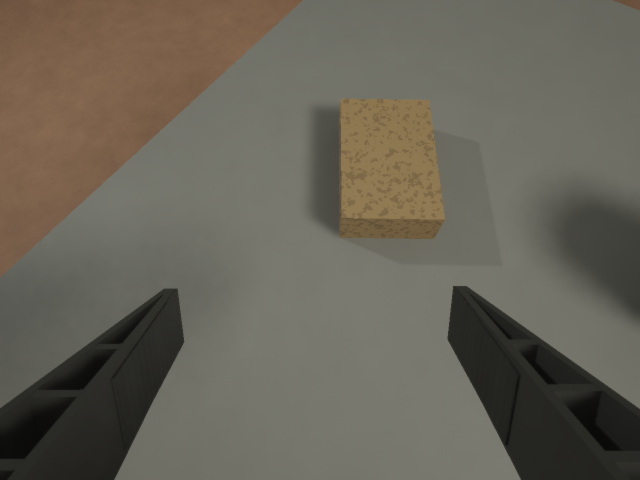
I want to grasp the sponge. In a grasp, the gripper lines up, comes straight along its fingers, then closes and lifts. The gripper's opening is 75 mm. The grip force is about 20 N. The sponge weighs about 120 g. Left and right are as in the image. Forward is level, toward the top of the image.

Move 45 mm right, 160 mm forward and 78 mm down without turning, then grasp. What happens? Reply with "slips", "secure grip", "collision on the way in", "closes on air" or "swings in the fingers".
closes on air

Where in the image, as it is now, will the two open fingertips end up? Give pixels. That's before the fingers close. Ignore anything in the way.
[330, 94] and [452, 94]

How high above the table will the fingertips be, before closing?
51 mm

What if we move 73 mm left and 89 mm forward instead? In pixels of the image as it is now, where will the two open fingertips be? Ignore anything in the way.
[18, 79] and [221, 78]

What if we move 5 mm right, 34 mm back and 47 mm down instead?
[222, 451] and [439, 448]
